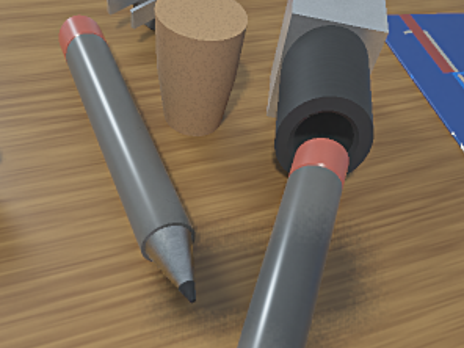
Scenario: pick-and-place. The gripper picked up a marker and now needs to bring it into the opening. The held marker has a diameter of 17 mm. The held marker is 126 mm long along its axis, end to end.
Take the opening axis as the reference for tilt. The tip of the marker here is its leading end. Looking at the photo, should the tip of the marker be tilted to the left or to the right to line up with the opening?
To the left.
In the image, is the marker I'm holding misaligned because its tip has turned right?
Yes
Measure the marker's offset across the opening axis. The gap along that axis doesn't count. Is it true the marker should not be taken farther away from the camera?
Yes
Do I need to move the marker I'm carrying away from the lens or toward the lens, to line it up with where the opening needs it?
I need to move it toward the lens.
